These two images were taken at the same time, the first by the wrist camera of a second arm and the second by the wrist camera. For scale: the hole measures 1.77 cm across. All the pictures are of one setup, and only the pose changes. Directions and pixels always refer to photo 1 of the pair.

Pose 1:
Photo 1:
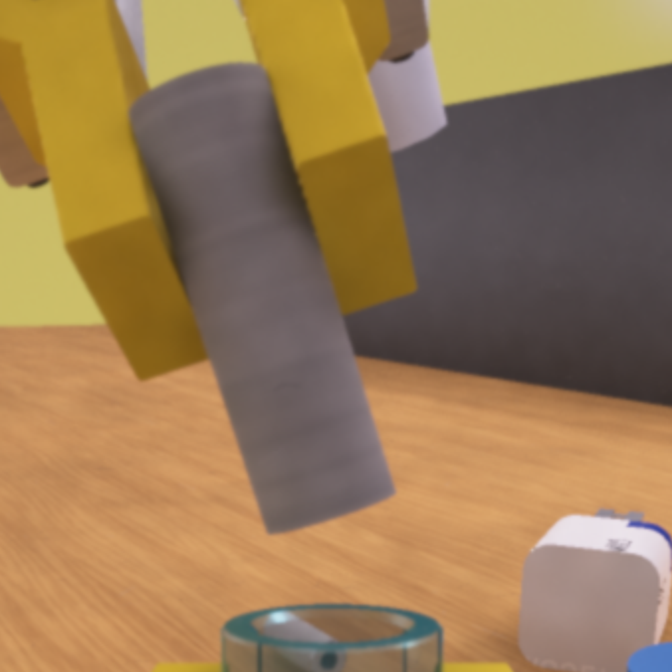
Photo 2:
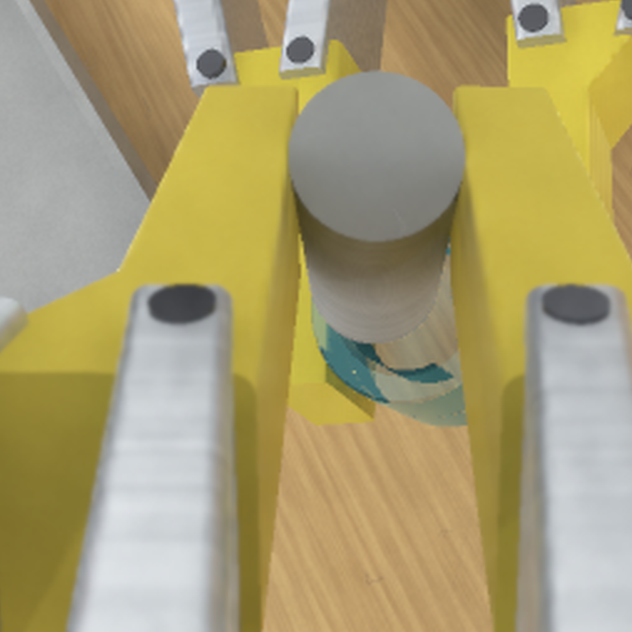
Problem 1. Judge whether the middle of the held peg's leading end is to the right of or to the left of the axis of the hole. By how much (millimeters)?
0.0 mm
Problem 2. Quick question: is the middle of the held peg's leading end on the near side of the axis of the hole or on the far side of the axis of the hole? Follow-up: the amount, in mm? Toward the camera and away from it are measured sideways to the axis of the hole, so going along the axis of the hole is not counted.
Far side, 0.1 mm
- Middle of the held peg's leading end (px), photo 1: x=331, y=512
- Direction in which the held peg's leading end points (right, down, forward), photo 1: [0.31, 0.94, 0.15]

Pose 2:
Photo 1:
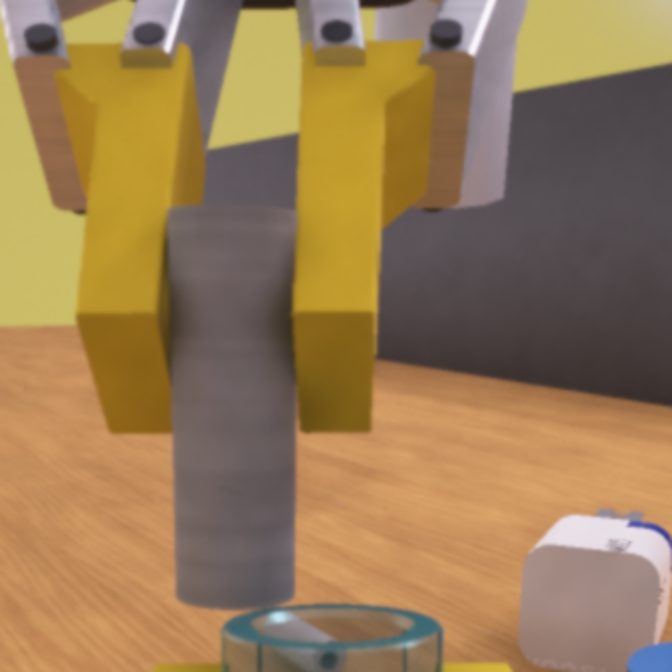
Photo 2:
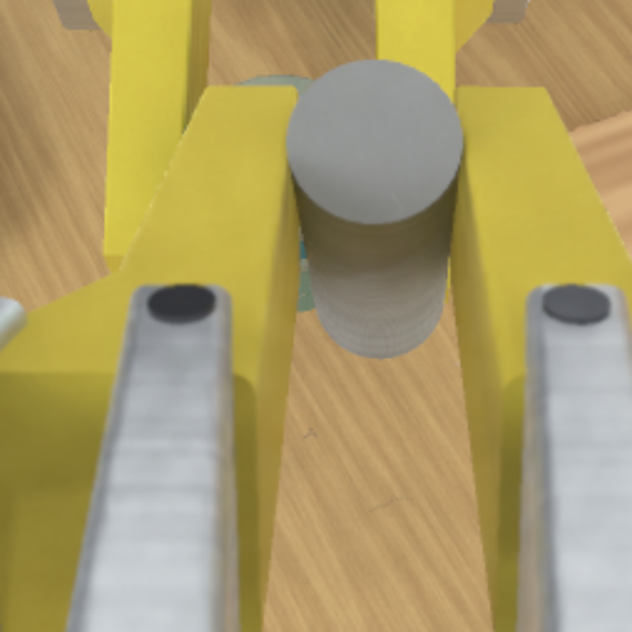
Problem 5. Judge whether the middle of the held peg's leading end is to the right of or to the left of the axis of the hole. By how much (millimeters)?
Left, 12.0 mm
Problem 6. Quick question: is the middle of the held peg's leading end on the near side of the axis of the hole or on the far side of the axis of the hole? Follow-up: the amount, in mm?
Far side, 16.3 mm
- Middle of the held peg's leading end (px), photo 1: x=235, y=594
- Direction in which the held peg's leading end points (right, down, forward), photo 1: [-0.01, 0.97, 0.23]

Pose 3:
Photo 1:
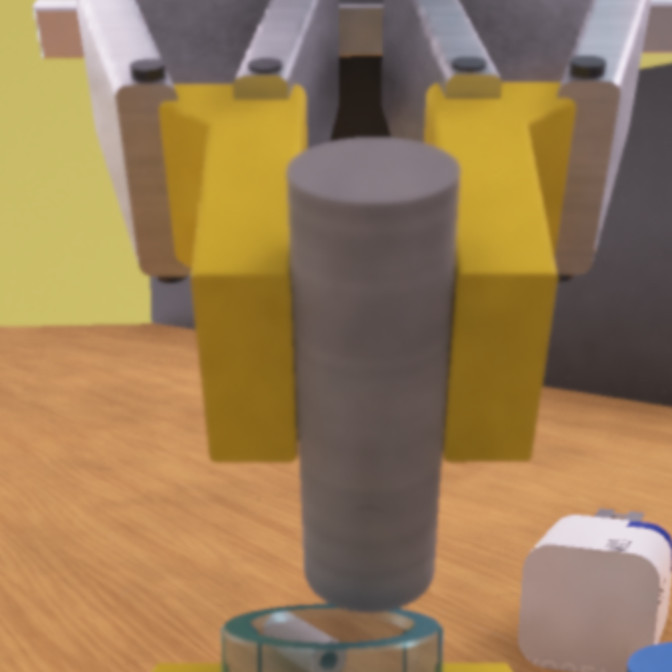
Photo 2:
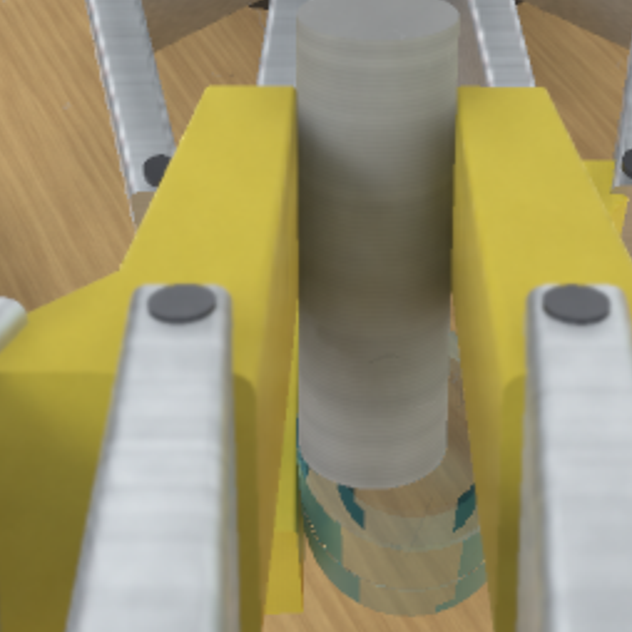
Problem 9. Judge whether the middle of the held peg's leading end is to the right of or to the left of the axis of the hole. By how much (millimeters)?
Right, 4.5 mm
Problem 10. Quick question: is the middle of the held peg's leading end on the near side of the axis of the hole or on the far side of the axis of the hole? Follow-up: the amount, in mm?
Far side, 3.9 mm
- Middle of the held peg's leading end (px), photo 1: x=369, y=568
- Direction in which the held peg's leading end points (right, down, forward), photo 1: [0.02, 0.75, 0.66]

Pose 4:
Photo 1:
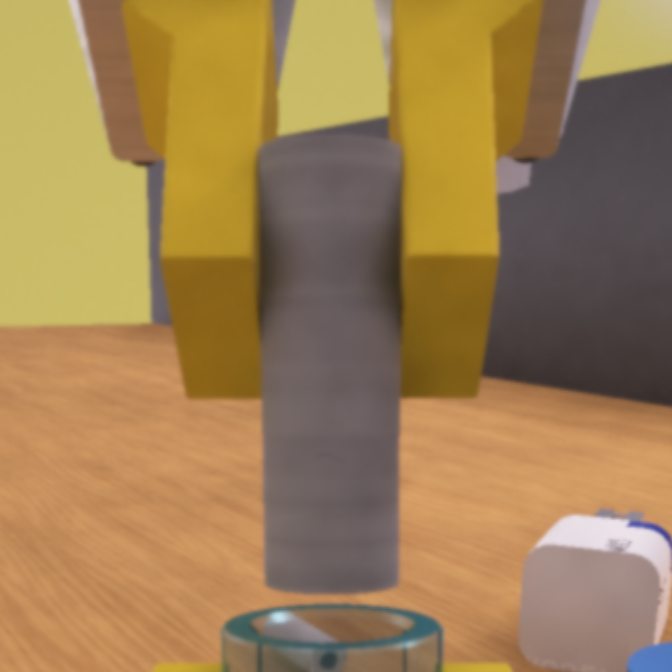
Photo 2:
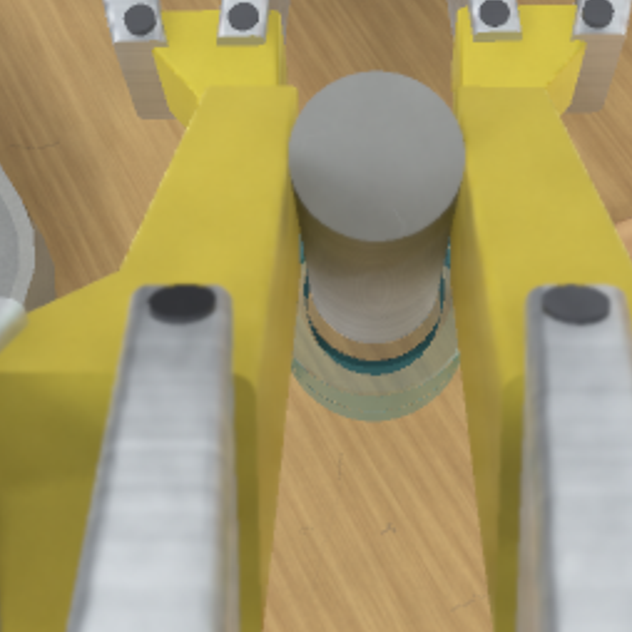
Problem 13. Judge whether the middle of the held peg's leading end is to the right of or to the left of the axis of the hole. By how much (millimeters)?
0.0 mm
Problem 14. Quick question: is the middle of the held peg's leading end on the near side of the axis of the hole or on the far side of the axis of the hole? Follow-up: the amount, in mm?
0.0 mm
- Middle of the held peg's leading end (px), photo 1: x=331, y=582
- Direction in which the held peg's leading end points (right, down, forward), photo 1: [0.00, 0.99, 0.16]

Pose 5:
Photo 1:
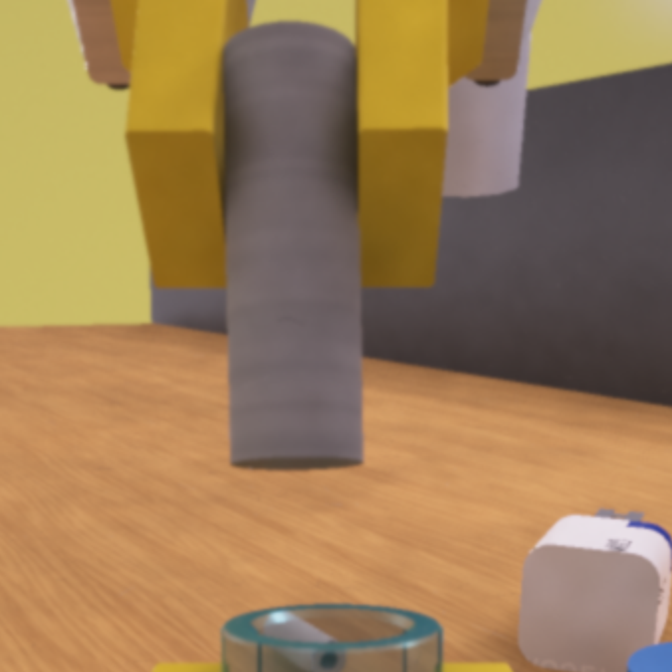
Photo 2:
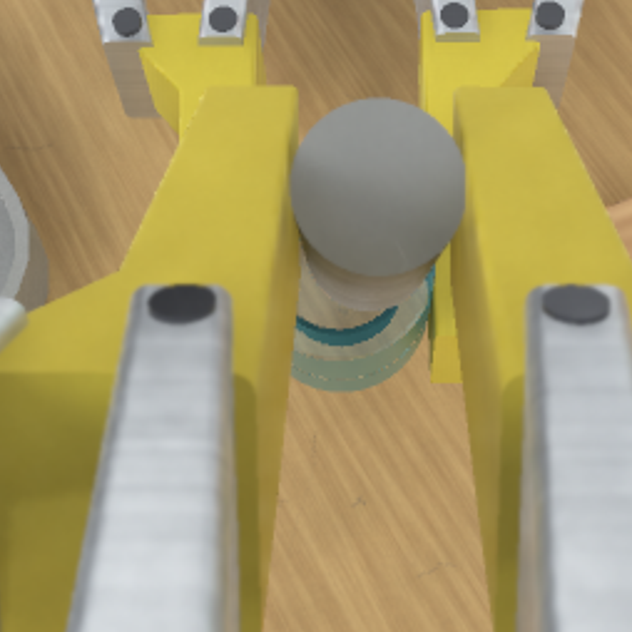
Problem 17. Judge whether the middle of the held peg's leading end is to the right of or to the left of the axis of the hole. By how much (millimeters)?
Left, 4.0 mm
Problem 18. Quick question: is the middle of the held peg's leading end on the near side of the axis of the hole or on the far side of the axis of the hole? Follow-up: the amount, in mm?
Far side, 3.0 mm
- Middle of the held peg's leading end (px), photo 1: x=297, y=463
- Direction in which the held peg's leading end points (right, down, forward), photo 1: [0.02, 1.00, 0.00]

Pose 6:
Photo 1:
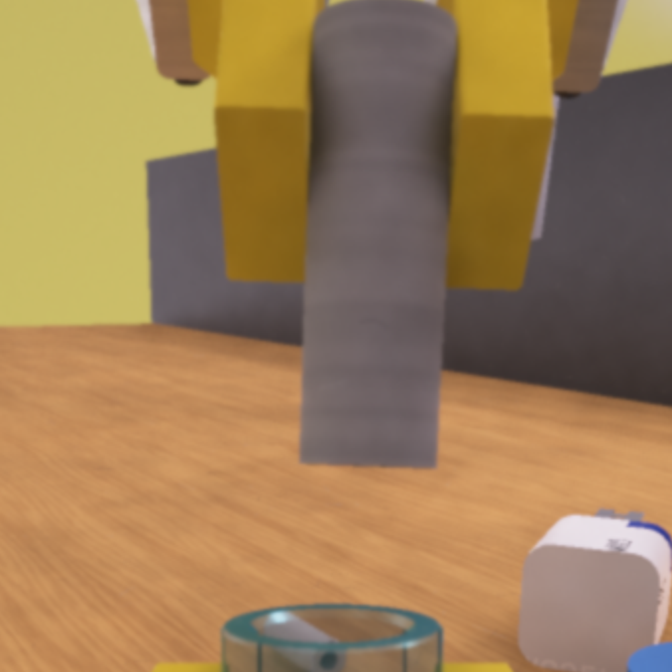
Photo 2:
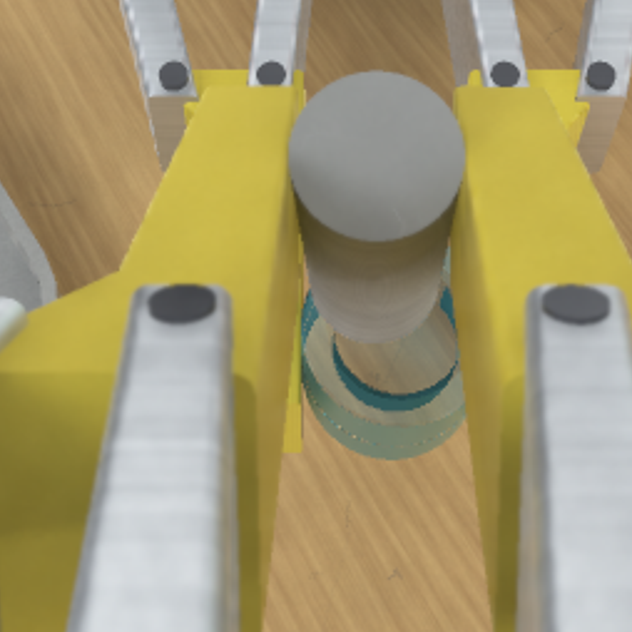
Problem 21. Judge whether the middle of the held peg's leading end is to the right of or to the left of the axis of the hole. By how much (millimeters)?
Right, 4.2 mm
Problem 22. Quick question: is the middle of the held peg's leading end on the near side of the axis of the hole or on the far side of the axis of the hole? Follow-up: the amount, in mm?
Near side, 0.7 mm
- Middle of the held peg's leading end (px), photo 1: x=367, y=466
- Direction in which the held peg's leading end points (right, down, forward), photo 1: [-0.04, 1.00, 0.09]
